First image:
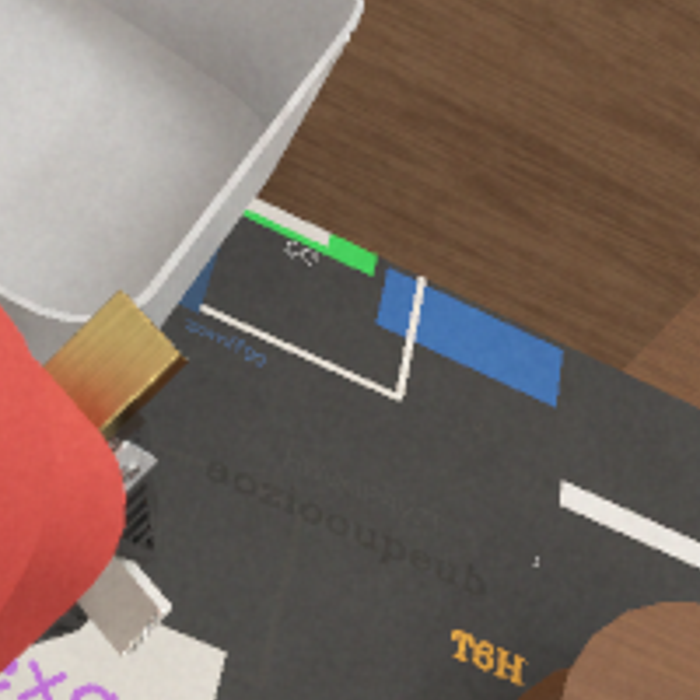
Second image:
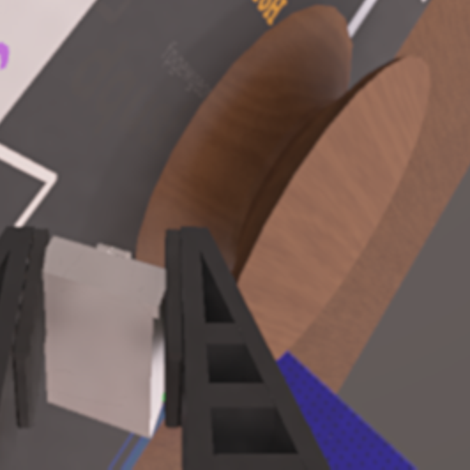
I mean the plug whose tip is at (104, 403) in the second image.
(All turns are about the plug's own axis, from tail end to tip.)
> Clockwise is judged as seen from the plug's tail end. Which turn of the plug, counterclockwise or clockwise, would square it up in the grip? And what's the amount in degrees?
counterclockwise, 19°
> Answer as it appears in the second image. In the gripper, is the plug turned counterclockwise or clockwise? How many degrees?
clockwise, 19°
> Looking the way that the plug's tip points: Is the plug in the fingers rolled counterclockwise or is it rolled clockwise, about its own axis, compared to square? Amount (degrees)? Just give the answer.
clockwise, 19°
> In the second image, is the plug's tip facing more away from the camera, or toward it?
away
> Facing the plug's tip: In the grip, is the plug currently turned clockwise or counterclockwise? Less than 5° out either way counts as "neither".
counterclockwise
